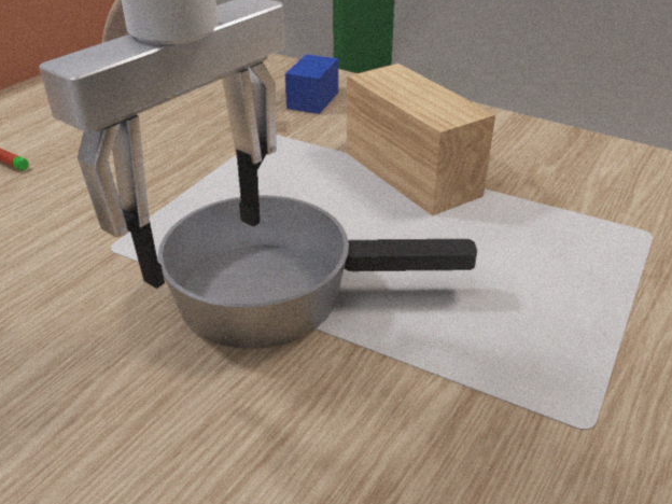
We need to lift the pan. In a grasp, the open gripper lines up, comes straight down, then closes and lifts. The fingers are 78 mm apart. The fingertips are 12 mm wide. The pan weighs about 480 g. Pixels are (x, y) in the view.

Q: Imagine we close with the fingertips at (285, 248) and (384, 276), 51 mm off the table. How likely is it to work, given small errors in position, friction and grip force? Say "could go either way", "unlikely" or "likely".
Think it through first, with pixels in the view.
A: Way in: clear.
Between the pads: nothing. They close 4 mm short of it.
Answer: unlikely
